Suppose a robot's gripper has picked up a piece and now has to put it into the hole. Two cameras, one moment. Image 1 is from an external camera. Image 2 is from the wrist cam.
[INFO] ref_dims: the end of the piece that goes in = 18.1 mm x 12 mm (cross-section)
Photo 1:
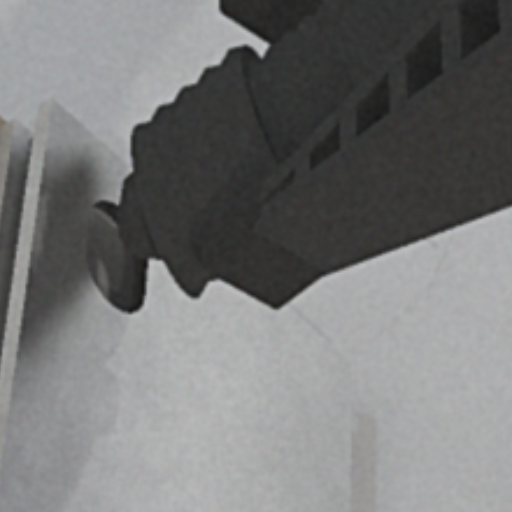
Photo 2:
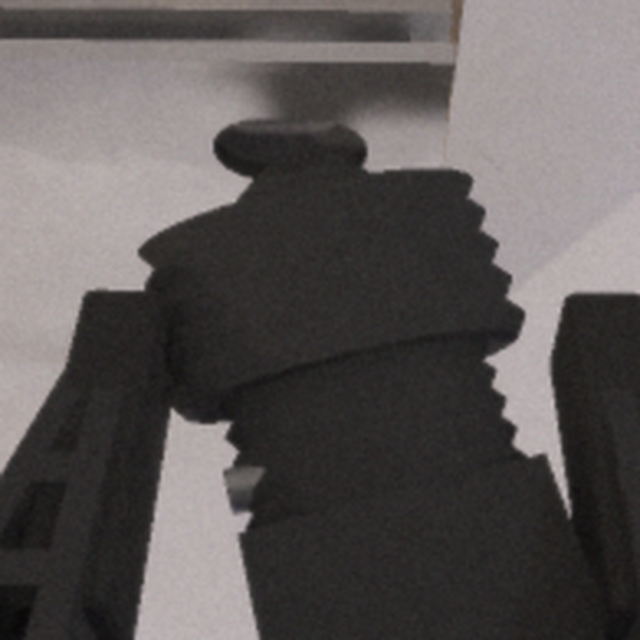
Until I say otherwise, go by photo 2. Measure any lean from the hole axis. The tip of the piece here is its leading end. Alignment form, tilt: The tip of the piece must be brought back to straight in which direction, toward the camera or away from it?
The tip must be brought back 3.5° toward the camera.
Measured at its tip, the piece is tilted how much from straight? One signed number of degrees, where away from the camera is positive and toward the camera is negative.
+3.5°
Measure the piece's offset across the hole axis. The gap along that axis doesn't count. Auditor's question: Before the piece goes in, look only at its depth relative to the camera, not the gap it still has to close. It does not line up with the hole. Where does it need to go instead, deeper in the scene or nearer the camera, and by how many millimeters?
Deeper in the scene, 2 mm
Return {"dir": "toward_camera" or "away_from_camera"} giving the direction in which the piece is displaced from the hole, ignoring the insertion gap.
{"dir": "toward_camera"}
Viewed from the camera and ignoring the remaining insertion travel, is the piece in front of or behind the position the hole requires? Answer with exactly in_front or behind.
in_front
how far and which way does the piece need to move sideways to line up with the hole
1 mm left
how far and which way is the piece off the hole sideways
1 mm right
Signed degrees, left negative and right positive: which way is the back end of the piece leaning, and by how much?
+14.9°
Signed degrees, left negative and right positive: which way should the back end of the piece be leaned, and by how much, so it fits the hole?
-14.9°
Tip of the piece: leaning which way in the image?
Left
